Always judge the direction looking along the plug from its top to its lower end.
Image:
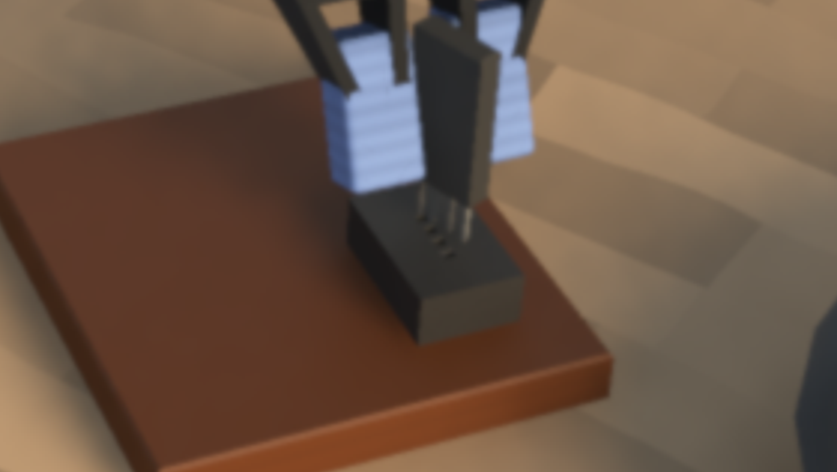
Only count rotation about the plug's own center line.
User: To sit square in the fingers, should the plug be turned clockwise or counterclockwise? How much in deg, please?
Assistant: clockwise, 21°
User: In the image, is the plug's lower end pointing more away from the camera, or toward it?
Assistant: away
